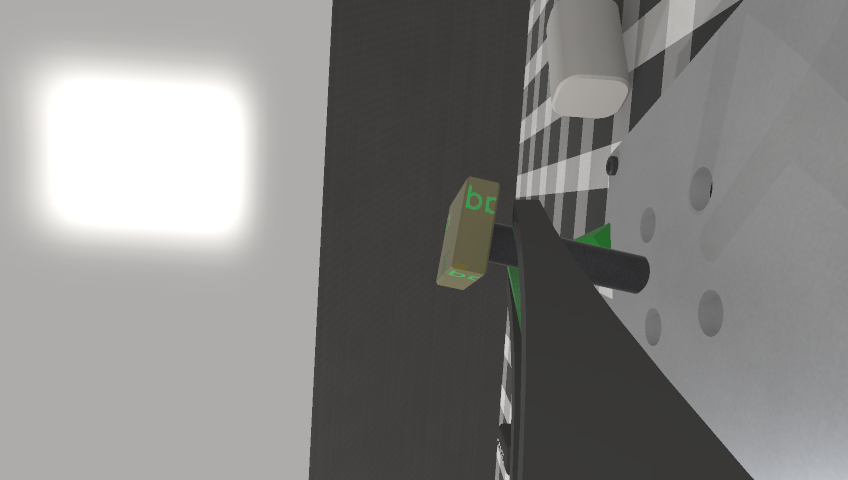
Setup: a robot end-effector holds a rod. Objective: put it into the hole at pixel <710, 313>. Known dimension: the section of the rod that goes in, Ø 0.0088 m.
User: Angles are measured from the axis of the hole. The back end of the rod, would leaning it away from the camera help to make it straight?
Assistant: Yes

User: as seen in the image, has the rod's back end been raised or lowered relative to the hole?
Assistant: it's been raised.

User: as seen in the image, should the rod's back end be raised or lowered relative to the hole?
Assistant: it should be lowered.

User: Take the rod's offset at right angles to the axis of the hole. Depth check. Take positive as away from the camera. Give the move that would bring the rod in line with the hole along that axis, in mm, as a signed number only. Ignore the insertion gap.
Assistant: -12

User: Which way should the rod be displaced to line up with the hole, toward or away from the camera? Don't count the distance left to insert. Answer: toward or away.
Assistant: toward

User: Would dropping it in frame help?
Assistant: Yes

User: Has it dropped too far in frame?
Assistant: No

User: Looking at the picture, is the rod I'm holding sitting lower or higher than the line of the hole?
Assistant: higher
